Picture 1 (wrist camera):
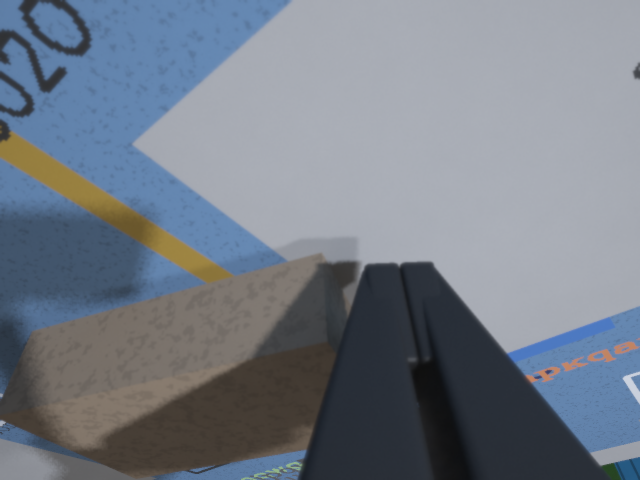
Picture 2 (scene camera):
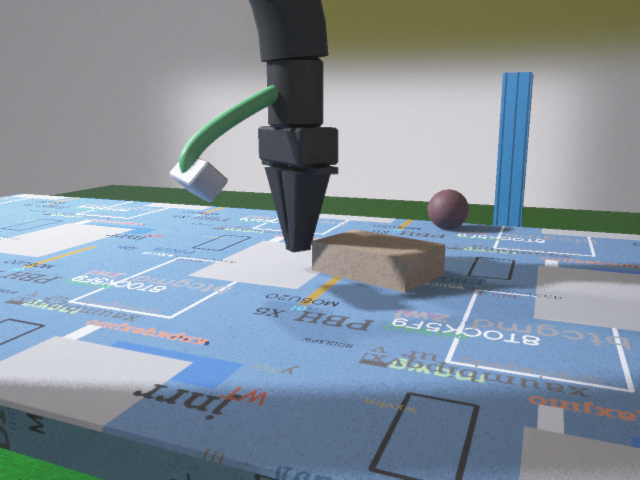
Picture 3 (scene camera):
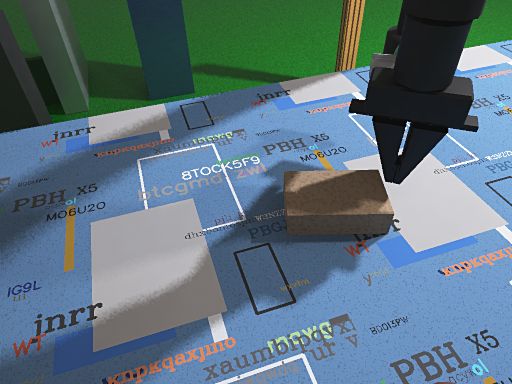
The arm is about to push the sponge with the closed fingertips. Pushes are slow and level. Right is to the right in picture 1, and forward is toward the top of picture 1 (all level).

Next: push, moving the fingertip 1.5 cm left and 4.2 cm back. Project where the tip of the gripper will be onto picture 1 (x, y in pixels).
[330, 371]

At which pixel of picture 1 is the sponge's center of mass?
[214, 383]

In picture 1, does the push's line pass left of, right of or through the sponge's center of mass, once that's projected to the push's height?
Right of it

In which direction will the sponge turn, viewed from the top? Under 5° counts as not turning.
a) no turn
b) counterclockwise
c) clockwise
c
